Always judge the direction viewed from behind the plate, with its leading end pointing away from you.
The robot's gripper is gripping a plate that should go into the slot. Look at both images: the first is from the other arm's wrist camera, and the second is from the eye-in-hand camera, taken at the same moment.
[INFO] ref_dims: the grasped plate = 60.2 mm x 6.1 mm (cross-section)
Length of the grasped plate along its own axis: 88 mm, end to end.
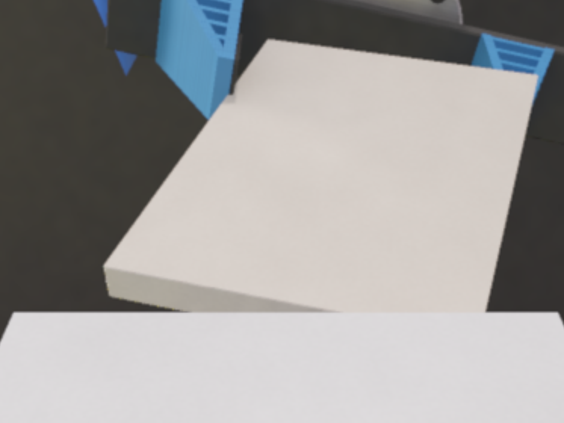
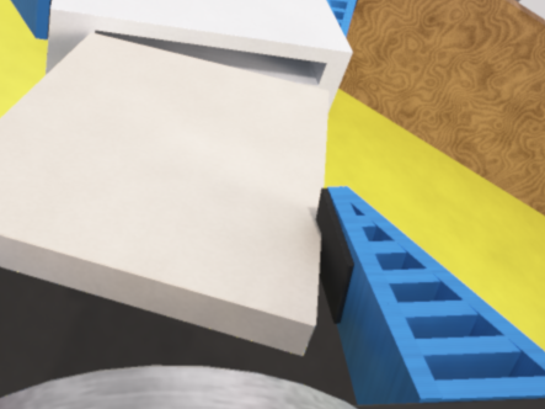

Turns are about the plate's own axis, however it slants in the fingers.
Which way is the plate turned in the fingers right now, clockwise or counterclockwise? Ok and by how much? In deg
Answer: Clockwise, 11.7°

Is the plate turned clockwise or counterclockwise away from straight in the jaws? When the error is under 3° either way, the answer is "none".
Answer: Clockwise
